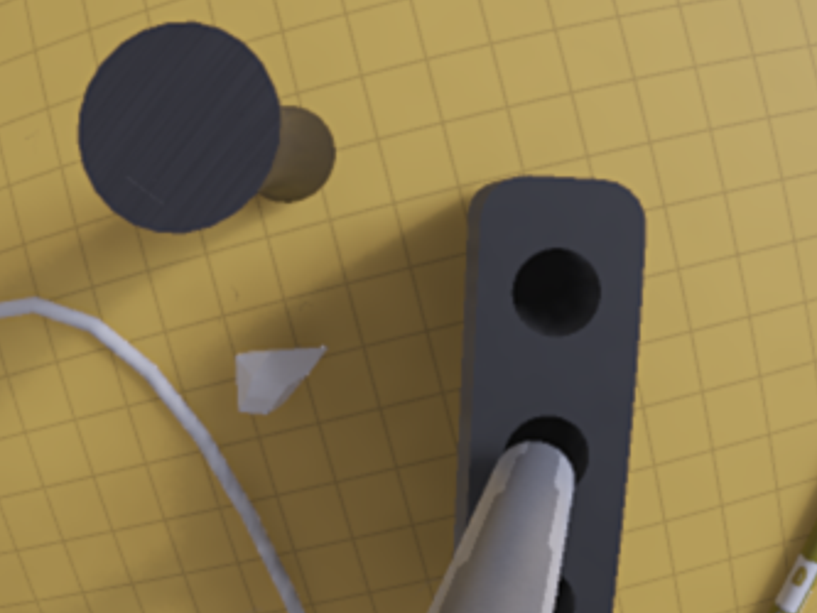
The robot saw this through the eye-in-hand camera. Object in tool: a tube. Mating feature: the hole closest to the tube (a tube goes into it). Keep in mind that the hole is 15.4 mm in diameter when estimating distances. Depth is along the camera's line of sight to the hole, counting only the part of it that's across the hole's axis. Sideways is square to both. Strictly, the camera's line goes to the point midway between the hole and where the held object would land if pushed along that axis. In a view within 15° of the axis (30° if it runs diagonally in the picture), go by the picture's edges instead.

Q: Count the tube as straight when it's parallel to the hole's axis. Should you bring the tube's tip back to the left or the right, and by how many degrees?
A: The left, 10°
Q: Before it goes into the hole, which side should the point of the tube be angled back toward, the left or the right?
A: It should be angled back toward the left.
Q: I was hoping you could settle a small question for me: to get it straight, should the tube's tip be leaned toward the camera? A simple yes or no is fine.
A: Yes
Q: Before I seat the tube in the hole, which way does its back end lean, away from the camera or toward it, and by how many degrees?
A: Toward the camera, by 4 degrees.
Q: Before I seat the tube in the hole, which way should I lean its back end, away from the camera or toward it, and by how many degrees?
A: Away from the camera, by 4 degrees.
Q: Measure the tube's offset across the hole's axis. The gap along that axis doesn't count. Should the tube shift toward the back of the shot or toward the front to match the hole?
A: Toward the front
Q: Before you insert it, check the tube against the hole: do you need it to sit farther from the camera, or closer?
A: Closer
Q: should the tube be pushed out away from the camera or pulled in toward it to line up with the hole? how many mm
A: pulled in toward the camera, 0.9 mm
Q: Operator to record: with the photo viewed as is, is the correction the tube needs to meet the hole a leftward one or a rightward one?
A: Rightward
